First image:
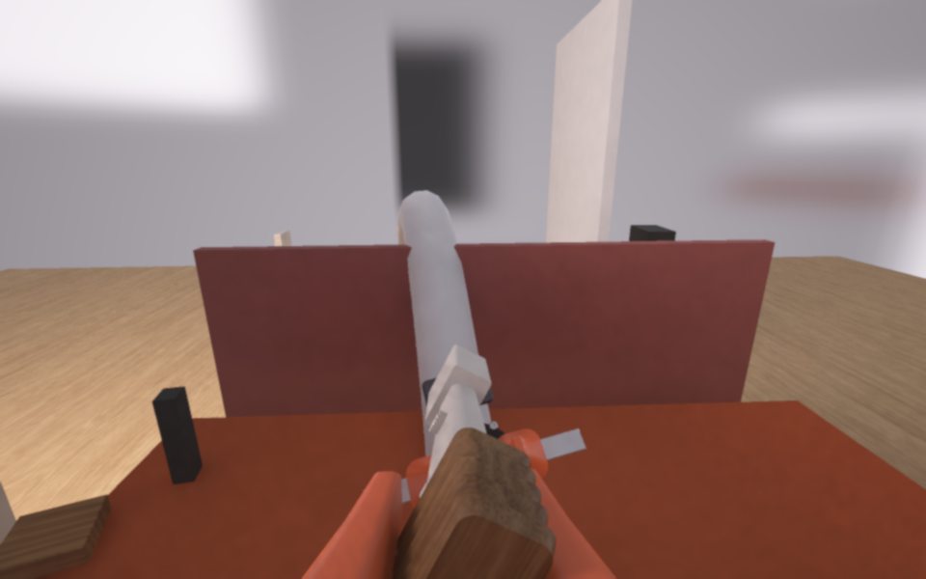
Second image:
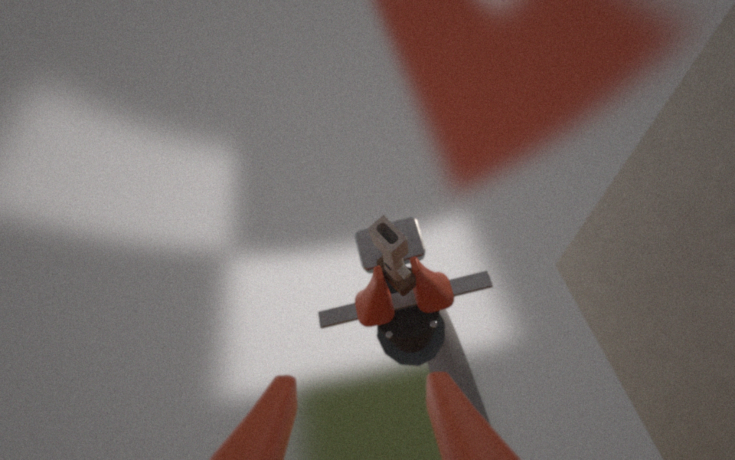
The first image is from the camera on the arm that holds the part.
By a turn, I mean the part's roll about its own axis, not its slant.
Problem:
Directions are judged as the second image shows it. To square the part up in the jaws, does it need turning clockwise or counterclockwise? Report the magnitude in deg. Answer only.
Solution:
28 deg clockwise
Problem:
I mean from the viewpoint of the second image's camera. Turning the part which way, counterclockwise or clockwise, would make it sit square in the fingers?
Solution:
Clockwise
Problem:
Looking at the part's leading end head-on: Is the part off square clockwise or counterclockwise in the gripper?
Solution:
Counterclockwise
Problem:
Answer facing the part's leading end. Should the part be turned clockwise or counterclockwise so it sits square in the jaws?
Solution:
Clockwise
